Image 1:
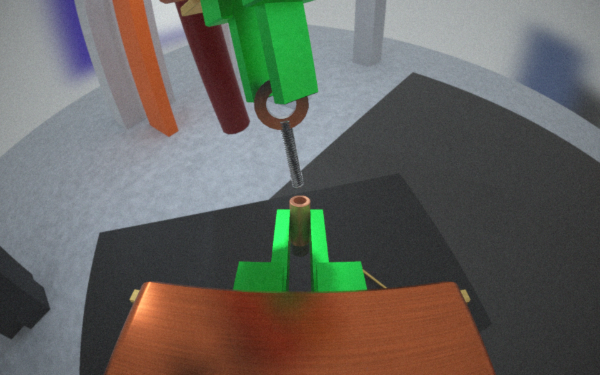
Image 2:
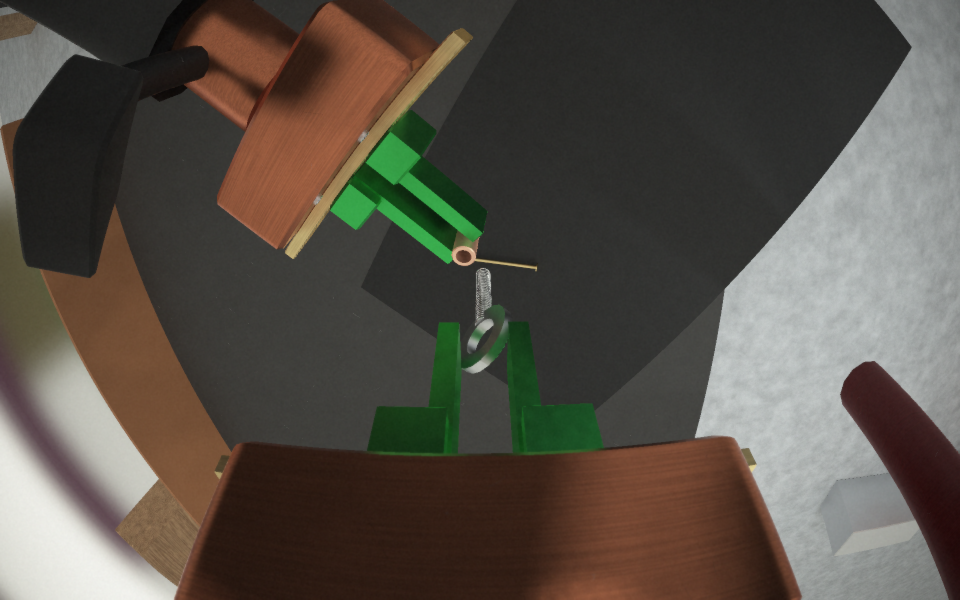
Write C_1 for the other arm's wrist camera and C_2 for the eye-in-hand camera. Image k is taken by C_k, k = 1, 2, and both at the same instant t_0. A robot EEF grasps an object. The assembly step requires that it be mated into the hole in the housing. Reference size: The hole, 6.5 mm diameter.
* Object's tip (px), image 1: (298, 185)
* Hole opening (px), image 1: (300, 200)
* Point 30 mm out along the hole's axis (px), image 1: (300, 141)
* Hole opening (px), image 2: (463, 256)
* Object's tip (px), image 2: (483, 273)
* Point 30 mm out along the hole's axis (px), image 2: (453, 306)
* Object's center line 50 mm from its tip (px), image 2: (484, 353)
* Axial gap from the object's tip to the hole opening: 2.8 mm
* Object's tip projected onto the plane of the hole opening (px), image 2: (483, 269)
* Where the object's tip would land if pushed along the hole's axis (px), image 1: (298, 189)
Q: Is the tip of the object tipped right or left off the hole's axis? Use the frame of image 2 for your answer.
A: Left
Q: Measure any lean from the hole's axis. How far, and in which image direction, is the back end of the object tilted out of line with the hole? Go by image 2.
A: 4° to the right
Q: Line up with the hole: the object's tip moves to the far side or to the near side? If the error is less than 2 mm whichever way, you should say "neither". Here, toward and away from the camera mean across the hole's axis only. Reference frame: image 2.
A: Near side
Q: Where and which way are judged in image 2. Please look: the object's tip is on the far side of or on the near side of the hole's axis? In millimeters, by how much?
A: Far side, 4.9 mm
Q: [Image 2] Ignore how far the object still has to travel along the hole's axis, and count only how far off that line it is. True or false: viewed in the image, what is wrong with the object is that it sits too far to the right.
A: True
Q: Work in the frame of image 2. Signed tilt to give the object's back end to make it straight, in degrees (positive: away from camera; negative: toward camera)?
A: +9°
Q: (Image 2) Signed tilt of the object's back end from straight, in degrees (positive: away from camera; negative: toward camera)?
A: -9°
